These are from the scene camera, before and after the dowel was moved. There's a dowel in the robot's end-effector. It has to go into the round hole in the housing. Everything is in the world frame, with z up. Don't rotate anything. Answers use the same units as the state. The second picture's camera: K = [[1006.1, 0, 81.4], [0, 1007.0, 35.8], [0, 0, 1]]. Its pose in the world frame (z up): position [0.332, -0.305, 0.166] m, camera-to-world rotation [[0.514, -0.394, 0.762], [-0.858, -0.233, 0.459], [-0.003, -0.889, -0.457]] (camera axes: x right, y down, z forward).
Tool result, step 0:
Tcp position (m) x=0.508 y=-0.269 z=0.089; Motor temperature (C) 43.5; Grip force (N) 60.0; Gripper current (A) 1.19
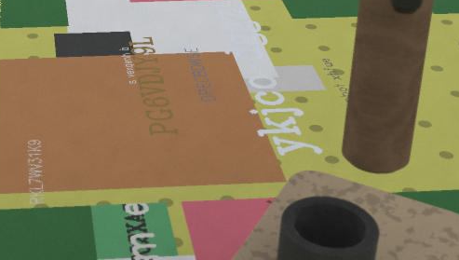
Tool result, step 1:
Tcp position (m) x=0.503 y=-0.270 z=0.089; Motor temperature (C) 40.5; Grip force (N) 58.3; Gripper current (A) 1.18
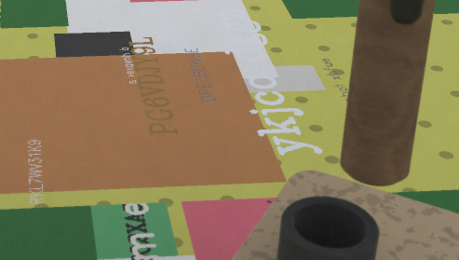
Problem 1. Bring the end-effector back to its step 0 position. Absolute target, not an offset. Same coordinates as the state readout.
x=0.508 y=-0.269 z=0.089
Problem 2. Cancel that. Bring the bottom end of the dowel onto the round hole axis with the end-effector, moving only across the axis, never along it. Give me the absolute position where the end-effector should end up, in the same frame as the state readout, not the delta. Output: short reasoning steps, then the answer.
Now at x=0.503 y=-0.270 z=0.089
Move by x=-0.008 y=0.005 z=0.000
x: 0.503 - 0.008 = 0.495
y: -0.270 + 0.005 = -0.265
z: 0.089 + 0.000 = 0.089
Final answer: x=0.495 y=-0.265 z=0.089
